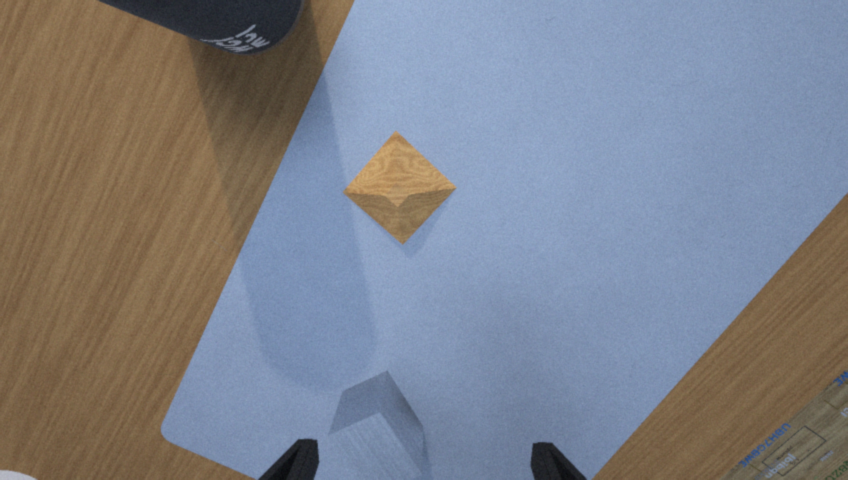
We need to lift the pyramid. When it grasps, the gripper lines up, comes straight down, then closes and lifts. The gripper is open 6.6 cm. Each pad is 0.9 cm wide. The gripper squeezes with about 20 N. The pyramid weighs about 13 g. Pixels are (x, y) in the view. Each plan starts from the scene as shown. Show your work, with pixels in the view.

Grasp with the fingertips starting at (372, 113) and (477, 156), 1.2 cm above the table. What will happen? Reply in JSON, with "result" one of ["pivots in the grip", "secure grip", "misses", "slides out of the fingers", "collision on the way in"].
Way in: clear.
Between the pads: nothing. They close 1.1 cm short of it.
Answer: {"result": "misses"}

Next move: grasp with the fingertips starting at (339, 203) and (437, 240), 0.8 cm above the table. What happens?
Way in: clear.
The fingers overlap it by 0.5 cm from their tips.
They meet a corner or a slope.
That's too steep for friction to hold.
Answer: It slips out as the fingers close.
